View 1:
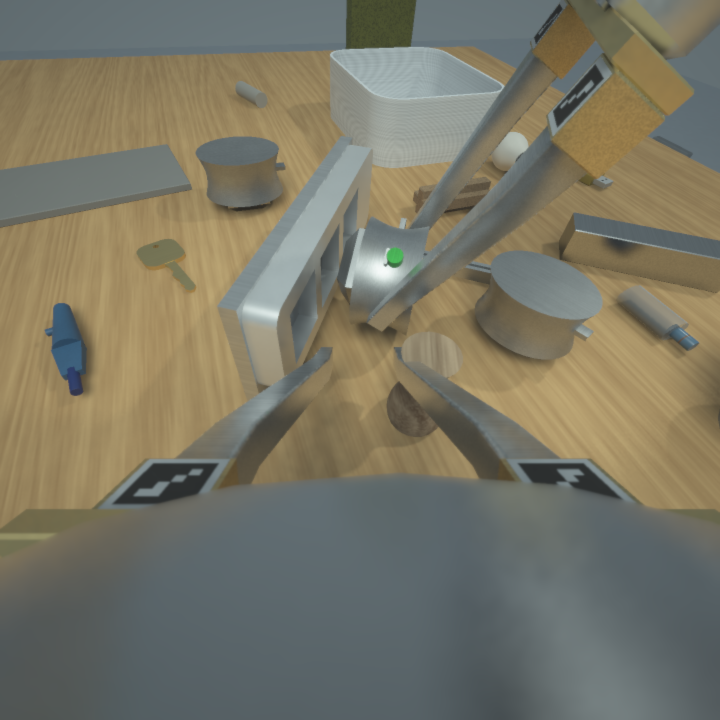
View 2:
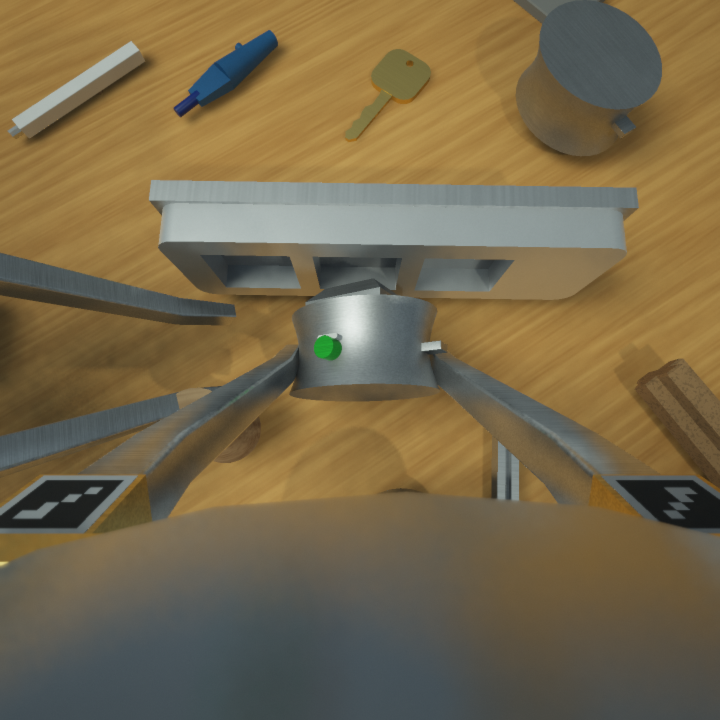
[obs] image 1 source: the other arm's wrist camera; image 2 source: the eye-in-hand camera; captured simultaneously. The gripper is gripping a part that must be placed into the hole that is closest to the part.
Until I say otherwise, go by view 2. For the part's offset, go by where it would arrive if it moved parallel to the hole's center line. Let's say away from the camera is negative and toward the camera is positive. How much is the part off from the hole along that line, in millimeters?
-1 mm
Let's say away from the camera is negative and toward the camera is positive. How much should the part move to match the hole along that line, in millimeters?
+1 mm
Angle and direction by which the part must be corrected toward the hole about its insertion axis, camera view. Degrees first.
30° clockwise
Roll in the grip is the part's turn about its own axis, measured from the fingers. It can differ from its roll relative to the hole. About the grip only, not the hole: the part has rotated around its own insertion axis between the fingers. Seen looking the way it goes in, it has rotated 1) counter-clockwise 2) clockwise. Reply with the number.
1
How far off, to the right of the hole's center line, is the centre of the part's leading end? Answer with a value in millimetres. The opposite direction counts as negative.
2
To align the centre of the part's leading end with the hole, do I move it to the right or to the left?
left
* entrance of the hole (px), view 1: (330, 266)
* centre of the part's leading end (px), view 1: (343, 267)
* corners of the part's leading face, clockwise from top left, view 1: (346, 240), (350, 258), (341, 292), (336, 278)
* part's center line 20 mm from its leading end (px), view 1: (380, 274)
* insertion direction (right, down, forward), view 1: [-0.97, -0.22, 0.12]
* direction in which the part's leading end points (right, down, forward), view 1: [-0.97, -0.21, 0.11]
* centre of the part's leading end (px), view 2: (362, 292)
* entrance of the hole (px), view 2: (357, 274)
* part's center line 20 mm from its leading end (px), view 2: (362, 341)
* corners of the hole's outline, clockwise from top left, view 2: (312, 256), (402, 258), (395, 290), (320, 288)
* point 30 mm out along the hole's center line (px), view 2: (355, 349)
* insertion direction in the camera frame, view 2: [0.02, -0.98, 0.20]
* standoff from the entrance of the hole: 7 mm
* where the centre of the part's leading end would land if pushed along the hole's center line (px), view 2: (362, 276)
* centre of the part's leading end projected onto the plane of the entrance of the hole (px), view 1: (331, 265)
